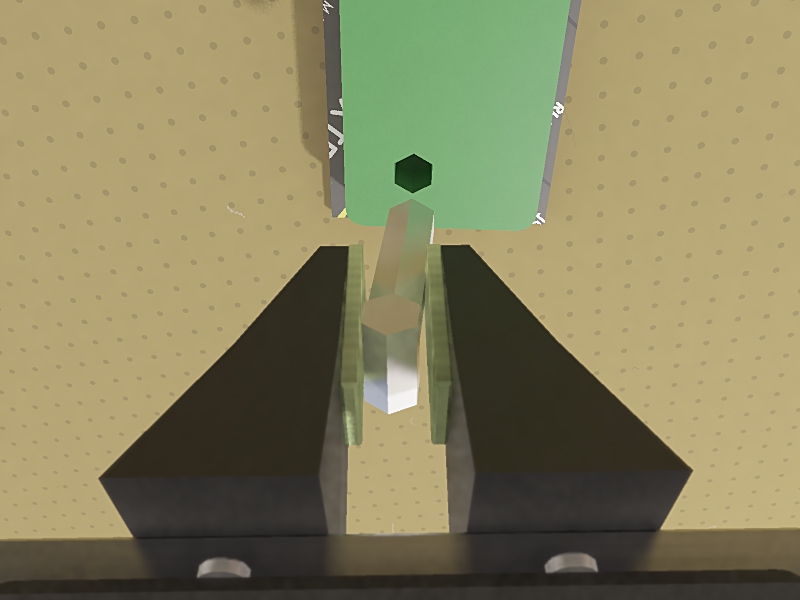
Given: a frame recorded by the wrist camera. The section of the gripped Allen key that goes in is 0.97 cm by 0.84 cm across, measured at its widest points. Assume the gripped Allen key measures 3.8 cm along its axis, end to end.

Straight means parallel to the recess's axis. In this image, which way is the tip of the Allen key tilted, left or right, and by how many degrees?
Right, 4.5 degrees

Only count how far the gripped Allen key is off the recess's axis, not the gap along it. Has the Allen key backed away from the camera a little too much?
No

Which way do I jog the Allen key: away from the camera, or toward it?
away

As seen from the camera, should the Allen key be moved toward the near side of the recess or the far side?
far

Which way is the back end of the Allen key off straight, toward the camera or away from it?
Away from the camera, by 3.7°.
